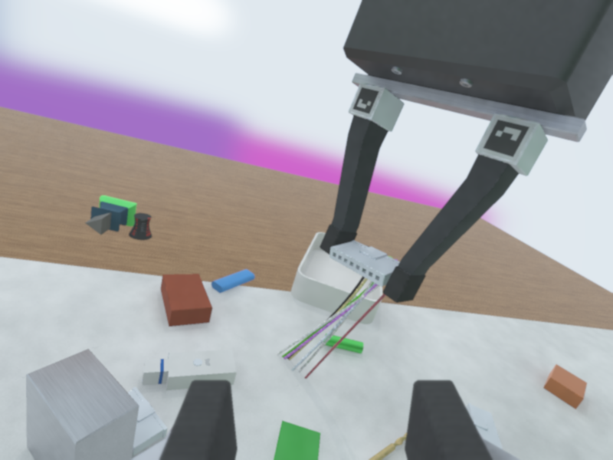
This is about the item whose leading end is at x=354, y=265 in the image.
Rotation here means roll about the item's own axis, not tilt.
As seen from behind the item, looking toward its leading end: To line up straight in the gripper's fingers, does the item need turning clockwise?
no
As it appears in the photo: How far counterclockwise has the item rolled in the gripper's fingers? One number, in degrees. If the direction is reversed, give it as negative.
6.7
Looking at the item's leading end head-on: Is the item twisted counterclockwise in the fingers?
yes
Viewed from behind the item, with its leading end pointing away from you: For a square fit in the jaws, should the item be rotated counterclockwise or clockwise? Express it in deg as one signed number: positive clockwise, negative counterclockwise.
-6.7
